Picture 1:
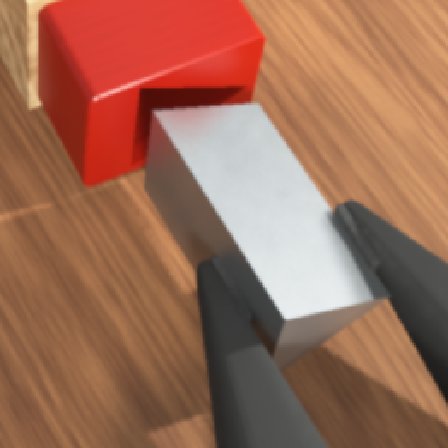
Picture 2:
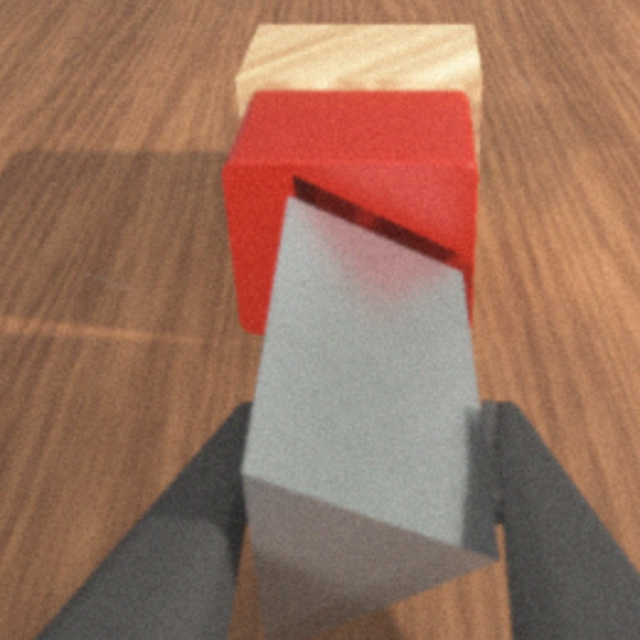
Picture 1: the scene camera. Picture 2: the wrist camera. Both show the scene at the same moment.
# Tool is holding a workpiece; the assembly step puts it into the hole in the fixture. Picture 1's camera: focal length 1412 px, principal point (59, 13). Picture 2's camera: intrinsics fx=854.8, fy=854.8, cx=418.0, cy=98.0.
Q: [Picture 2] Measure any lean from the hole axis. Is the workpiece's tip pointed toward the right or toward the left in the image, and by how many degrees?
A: Toward the left, 2°
